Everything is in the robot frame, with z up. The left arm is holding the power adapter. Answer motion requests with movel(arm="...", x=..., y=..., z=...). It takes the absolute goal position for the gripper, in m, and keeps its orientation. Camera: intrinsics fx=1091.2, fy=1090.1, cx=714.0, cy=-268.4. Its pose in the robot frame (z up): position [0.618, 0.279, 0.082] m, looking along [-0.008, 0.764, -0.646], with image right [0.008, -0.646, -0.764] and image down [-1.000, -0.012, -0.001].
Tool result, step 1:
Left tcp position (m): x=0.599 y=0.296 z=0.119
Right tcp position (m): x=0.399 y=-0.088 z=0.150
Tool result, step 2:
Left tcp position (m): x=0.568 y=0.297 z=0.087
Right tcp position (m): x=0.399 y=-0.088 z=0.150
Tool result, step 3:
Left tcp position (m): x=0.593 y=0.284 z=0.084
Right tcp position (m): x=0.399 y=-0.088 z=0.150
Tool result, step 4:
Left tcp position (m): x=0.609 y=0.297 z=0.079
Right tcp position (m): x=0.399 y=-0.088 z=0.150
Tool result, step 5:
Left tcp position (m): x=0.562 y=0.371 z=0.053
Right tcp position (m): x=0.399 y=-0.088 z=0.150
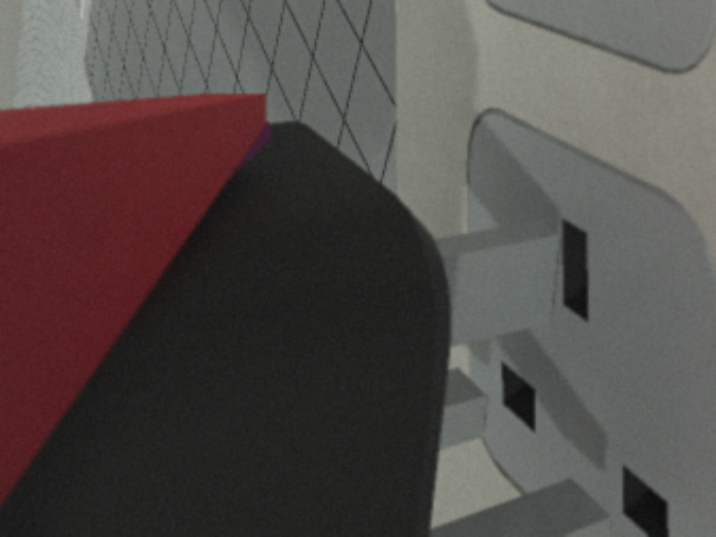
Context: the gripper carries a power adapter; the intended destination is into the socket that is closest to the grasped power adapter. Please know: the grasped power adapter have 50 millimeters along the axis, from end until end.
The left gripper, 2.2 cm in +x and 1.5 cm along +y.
movel(arm="left", x=0.584, y=0.386, z=0.053)
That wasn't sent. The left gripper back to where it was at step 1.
movel(arm="left", x=0.599, y=0.296, z=0.119)
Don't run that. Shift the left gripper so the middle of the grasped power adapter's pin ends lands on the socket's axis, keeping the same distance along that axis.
movel(arm="left", x=0.562, y=0.369, z=0.053)
